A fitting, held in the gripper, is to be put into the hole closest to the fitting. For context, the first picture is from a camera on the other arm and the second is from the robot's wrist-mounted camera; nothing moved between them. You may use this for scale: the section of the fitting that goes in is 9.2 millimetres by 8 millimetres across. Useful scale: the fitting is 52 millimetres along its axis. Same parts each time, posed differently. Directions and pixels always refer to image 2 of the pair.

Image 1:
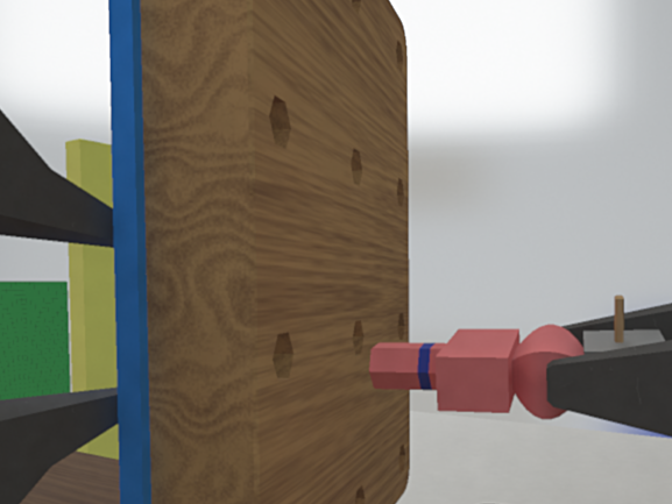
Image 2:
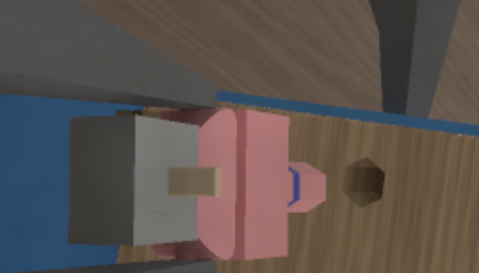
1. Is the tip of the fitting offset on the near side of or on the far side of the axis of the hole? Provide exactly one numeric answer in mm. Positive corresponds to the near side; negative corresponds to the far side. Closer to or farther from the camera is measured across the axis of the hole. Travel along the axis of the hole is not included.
-2
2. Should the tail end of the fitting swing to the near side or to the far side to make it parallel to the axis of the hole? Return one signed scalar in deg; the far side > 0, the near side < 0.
+1
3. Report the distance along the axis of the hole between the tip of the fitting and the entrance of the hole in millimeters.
19 mm

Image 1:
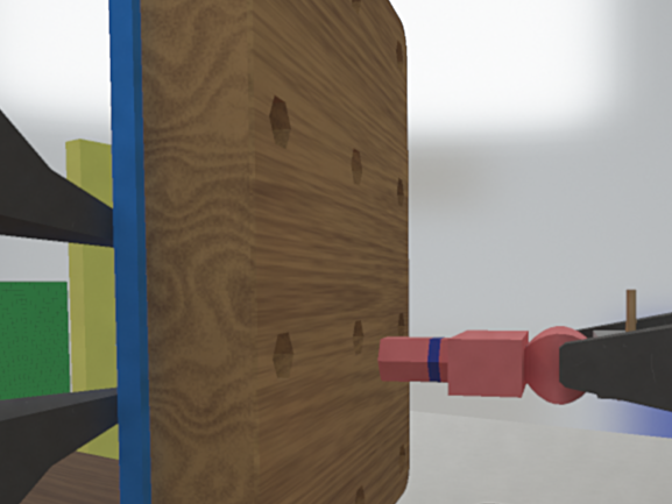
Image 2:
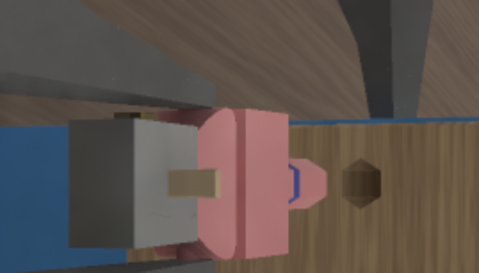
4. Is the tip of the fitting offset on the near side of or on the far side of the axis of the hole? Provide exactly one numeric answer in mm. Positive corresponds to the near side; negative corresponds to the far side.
0
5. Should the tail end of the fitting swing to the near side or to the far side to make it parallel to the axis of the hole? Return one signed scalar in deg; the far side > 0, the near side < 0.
0
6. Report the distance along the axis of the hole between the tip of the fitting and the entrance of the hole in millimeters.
20 mm

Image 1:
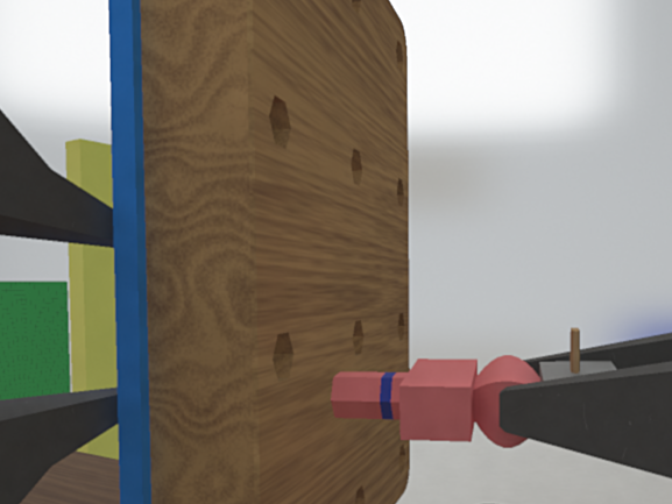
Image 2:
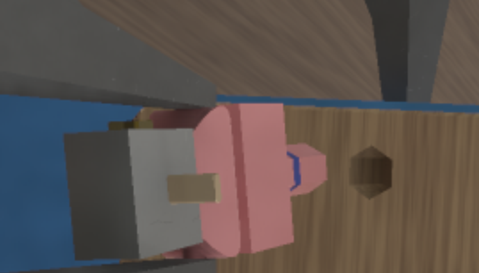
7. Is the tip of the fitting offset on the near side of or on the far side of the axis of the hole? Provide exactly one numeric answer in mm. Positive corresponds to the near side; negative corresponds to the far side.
-7
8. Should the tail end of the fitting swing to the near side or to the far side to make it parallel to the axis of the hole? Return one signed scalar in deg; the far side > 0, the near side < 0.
0
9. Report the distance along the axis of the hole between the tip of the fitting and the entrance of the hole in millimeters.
11 mm
